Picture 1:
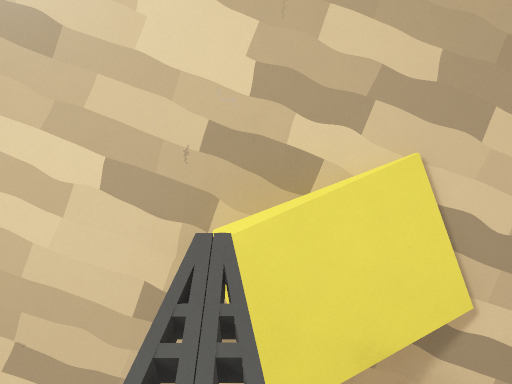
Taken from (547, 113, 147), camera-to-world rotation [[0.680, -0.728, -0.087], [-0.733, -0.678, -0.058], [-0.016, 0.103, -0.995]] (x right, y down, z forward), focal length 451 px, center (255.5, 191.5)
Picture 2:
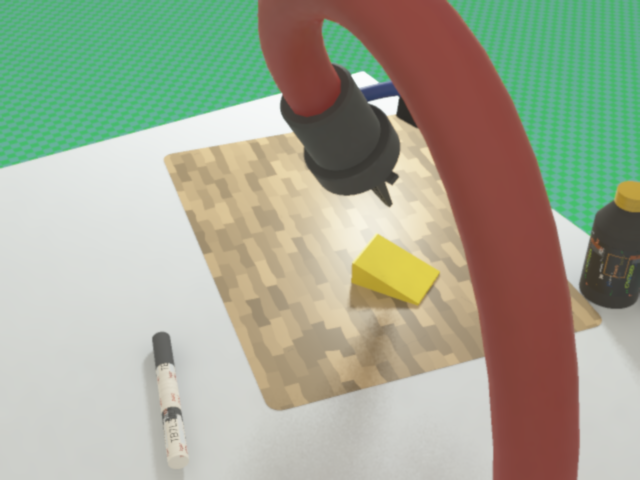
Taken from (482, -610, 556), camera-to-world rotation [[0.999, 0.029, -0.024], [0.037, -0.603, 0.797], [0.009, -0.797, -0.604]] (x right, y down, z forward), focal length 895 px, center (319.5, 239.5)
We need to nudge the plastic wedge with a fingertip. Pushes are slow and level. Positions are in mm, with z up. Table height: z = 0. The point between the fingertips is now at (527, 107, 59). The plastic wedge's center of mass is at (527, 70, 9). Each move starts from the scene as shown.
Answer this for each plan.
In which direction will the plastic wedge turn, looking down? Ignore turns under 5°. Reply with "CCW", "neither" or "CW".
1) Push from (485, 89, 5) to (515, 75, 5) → neither
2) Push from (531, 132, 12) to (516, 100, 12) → CCW
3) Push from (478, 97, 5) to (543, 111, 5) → CW
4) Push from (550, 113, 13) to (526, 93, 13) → CCW
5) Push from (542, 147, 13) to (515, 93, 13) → CCW
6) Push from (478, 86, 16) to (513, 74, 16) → neither
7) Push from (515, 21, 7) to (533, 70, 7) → CCW
